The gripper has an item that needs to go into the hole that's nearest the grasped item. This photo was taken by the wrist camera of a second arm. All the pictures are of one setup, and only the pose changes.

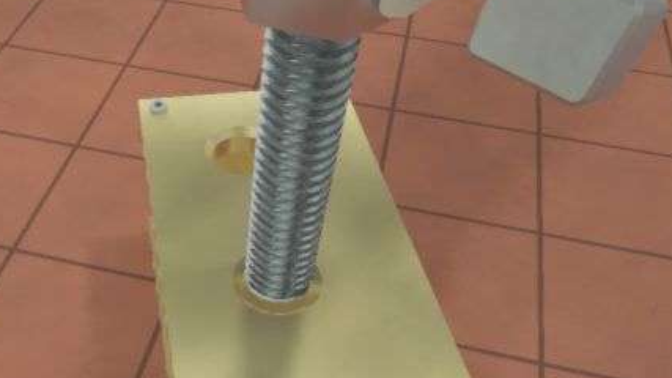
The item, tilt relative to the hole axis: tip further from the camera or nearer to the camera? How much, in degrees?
0°
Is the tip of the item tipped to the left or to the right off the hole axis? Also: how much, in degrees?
0°
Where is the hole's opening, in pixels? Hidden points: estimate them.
(277, 279)
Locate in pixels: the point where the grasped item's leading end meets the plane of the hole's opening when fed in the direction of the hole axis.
(277, 279)

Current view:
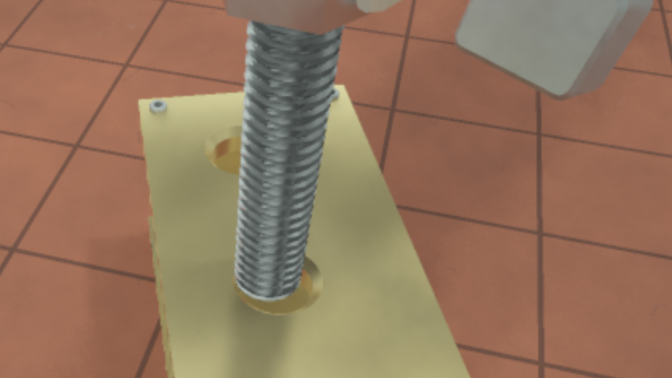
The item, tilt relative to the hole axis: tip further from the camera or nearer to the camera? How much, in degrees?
Nearer, 1°
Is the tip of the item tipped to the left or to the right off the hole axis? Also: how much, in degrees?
Right, 1°
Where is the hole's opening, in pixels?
(277, 279)
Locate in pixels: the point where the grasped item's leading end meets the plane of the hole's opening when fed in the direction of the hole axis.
(267, 278)

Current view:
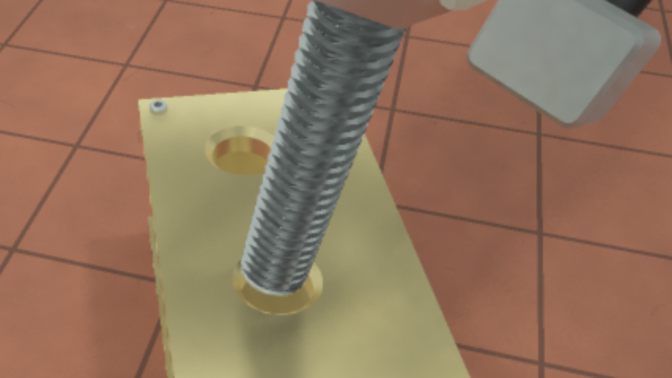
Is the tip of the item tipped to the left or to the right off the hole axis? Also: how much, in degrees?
Left, 7°
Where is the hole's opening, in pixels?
(277, 279)
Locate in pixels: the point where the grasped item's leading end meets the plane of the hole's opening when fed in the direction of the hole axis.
(271, 284)

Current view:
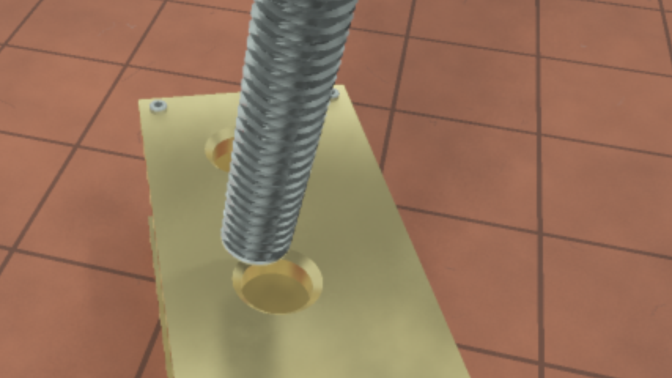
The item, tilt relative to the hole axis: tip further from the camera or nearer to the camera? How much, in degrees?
Further, 3°
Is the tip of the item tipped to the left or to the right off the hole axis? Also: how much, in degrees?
Left, 4°
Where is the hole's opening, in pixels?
(277, 279)
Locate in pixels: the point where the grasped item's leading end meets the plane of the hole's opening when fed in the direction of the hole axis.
(251, 278)

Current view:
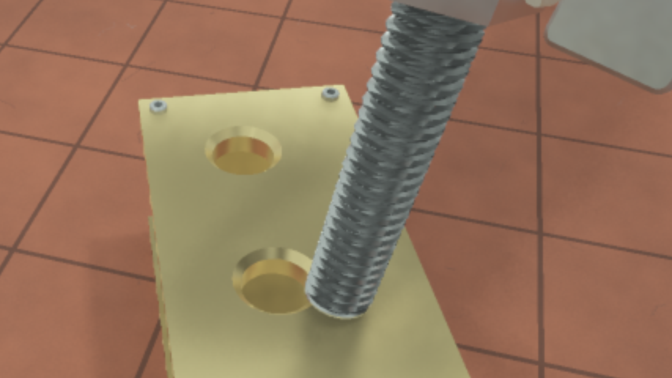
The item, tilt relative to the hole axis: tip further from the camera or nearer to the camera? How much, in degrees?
Nearer, 8°
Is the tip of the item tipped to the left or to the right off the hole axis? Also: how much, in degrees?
Left, 5°
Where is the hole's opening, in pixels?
(277, 279)
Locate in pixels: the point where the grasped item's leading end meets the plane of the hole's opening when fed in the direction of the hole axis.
(336, 300)

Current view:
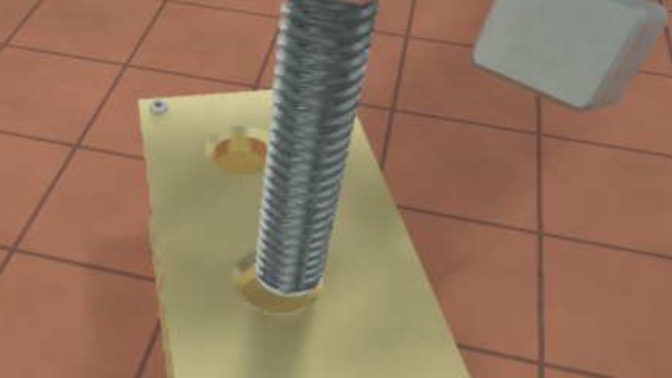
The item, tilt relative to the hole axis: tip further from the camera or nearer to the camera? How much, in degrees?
Nearer, 4°
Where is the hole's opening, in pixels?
(277, 279)
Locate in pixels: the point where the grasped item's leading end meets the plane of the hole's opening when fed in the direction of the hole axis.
(286, 282)

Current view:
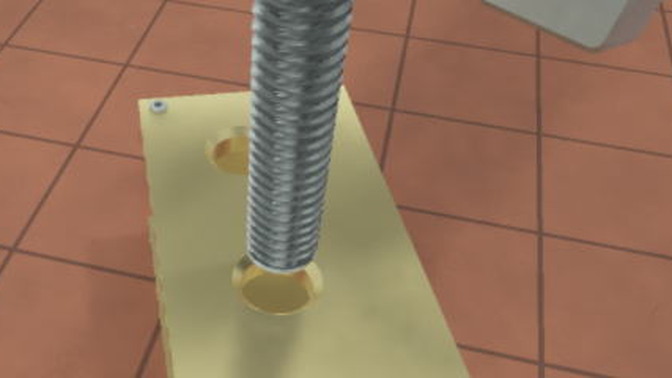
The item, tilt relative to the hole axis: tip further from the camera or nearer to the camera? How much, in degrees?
0°
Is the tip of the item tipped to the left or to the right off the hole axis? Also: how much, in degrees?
Right, 2°
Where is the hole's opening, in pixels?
(277, 279)
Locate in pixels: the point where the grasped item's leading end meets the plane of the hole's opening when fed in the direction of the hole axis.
(277, 279)

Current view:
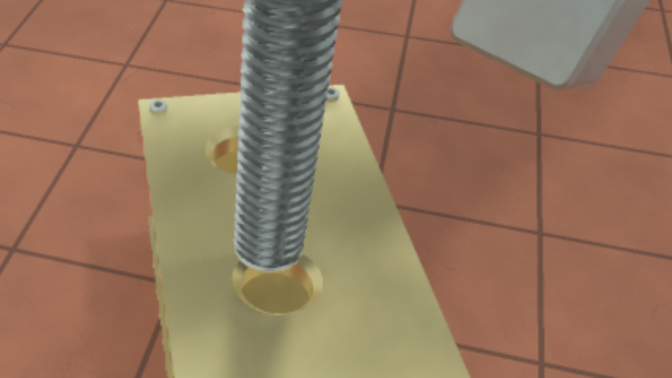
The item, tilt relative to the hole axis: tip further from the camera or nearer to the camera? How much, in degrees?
Nearer, 1°
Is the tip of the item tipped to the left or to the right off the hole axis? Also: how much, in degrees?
Right, 1°
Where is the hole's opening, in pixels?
(277, 279)
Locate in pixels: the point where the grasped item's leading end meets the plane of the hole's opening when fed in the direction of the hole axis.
(265, 273)
